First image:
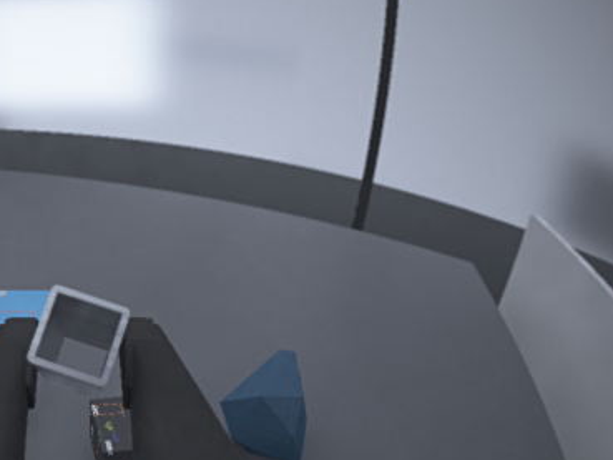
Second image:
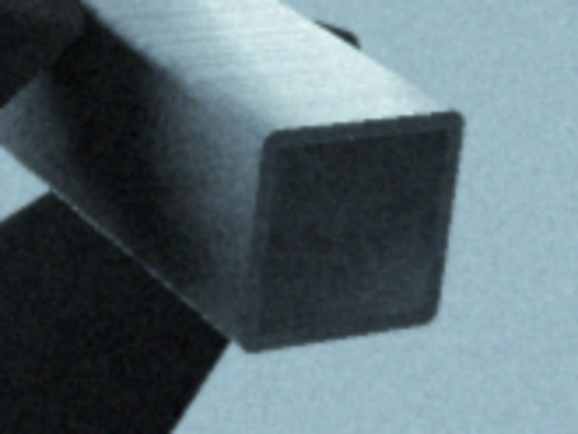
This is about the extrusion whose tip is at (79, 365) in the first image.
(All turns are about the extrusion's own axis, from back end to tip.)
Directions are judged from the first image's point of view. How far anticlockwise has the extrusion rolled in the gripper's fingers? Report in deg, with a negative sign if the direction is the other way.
-19
